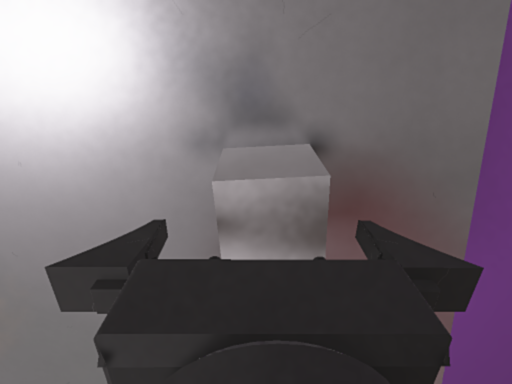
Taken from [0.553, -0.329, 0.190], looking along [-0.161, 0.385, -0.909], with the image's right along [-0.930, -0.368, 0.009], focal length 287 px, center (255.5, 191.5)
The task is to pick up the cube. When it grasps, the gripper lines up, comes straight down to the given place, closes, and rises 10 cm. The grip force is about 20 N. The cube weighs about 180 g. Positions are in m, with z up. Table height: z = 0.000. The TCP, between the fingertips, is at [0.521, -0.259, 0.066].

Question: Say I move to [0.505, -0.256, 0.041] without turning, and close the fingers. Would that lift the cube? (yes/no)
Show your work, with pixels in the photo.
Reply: Open fingertips: [204, 217] and [363, 217]
Their height above the table: 0.041 m
Way in: clear.
The fingers overlap it by 0.018 m from their tips.
Width at the pads: 0.058 m
Once gripped, the pads press on it head-on.
Weight: about 180 g
Center of mass: [269, 204], 0.003 m horizontally from the middle of where it's gripped
The pads can hold that.
Answer: yes
